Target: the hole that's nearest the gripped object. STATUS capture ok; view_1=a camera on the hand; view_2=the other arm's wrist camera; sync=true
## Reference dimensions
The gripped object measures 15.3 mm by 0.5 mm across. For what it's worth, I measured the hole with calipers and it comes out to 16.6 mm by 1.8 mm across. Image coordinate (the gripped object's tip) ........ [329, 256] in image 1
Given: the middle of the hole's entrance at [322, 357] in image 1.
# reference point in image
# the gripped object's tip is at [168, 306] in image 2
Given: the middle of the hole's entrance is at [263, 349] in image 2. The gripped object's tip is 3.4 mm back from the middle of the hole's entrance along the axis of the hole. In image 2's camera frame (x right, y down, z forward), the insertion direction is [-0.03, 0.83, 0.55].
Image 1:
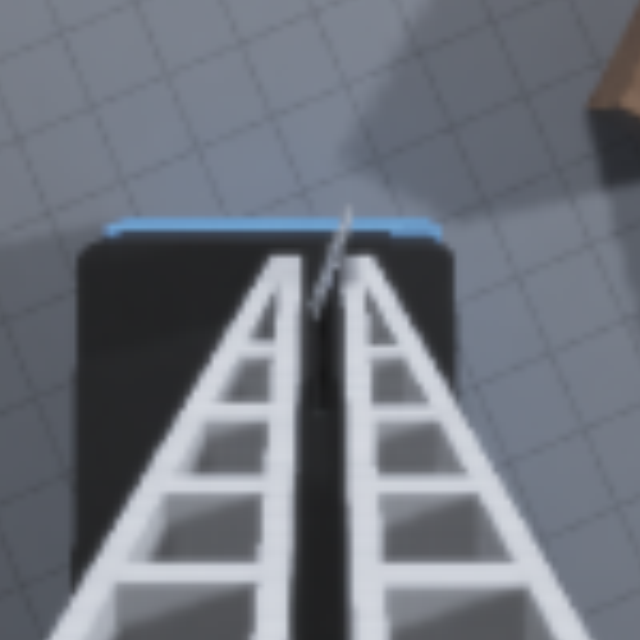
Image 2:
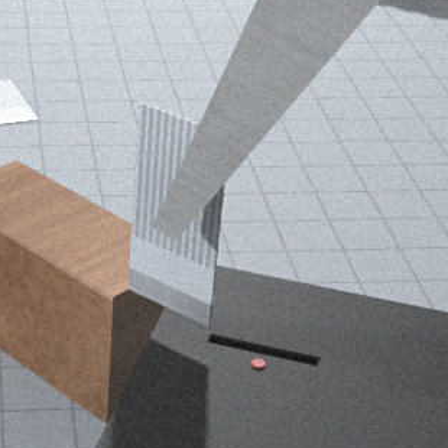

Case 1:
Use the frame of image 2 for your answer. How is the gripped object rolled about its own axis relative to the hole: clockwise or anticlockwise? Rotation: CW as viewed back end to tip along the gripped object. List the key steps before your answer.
Across its tip, its midline runs from [129, 288] to [208, 325]
Matched to the hole, that would run from [122, 296] to [215, 316]
So it's rolled about 20° clockwise
Answer: clockwise
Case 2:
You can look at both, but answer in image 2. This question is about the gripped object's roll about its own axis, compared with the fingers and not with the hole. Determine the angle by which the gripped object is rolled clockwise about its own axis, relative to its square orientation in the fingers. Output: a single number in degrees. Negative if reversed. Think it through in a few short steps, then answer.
Across its tip, its midline runs from [129, 288] to [208, 325]
Square in the fingers, that would run from [122, 296] to [215, 316]
So it's rolled about 20° clockwise
Answer: 20
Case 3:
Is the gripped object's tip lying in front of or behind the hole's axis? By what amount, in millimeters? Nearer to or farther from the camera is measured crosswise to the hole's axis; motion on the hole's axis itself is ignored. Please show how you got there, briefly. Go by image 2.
Tip at [168, 306], hole at [263, 349]
Gap along the axis ≈ 3.4 mm
Pushed straight in, it lands at [167, 324]
Its miss has a component of 14.4 px away from the viewer
Scale that way ≈ 3.83 px/mm
Offset = 14.4 / 3.83 = 3.8 mm
Answer: behind, 3.8 mm
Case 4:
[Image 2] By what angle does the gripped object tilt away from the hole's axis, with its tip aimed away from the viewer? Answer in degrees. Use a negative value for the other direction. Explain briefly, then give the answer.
If it were straight, the gripped object would be seen about 55° from end-on
It's seen about 55° from end-on
Its back end leans 55 - 55 = 0°
Answer: 0
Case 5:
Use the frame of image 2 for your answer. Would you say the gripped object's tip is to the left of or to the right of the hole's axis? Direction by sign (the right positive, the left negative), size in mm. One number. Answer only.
-15.1
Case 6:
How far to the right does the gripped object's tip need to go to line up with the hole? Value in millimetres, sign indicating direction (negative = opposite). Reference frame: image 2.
15.1
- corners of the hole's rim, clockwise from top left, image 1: [316, 302], [328, 302], [327, 413], [315, 413]
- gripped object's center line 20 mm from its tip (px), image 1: [330, 267]
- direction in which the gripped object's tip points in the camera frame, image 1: [0.00, 0.09, 1.00]
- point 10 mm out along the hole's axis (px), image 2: [270, 295]
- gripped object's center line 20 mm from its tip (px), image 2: [177, 194]
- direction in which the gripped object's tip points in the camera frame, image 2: [-0.03, 0.83, 0.55]
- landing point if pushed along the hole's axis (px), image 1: [329, 254]
